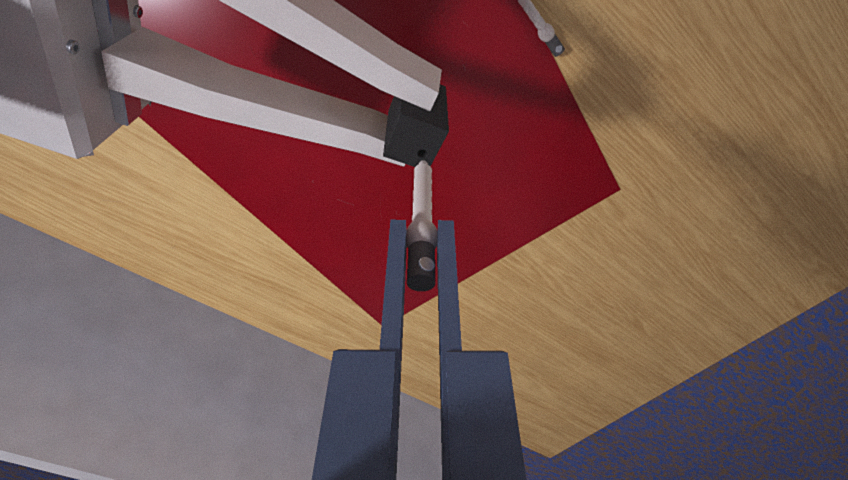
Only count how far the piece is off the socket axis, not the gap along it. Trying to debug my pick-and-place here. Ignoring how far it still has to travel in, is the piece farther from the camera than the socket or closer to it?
Closer
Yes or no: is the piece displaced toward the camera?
Yes
